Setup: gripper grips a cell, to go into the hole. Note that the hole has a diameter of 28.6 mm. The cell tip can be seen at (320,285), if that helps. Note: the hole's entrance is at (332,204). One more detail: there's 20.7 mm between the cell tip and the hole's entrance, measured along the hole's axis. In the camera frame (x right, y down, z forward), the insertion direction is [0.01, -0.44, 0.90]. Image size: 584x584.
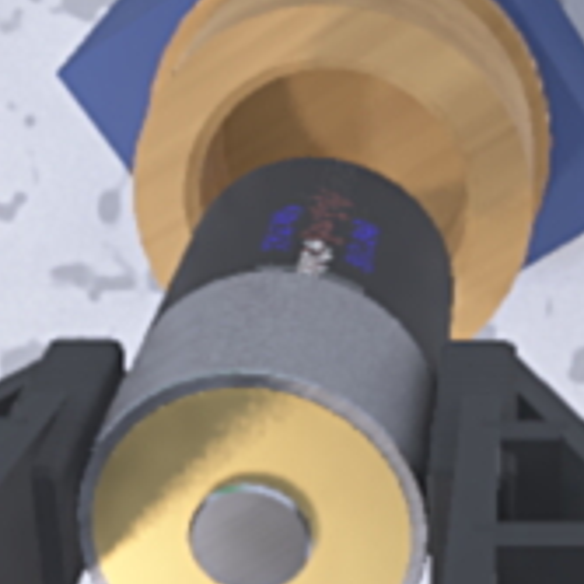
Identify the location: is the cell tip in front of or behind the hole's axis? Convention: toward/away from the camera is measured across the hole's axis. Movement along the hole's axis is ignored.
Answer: Behind
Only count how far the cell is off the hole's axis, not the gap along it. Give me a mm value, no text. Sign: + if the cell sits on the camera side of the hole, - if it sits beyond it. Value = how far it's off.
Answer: -1
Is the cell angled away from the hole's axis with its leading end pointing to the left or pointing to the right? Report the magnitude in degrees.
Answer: 0°
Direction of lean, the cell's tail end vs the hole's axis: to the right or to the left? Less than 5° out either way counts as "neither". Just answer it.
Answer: neither
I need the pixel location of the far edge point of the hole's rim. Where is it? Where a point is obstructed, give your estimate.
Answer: (299,324)
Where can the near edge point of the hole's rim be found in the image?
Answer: (367,77)
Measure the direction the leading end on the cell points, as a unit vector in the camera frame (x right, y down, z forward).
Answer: [0.01, -0.44, 0.90]
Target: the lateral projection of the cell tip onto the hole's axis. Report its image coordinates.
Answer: (312,274)
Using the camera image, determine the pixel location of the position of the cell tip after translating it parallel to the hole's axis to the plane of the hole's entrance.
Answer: (339,214)
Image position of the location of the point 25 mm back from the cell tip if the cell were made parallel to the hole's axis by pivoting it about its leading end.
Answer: (291,392)
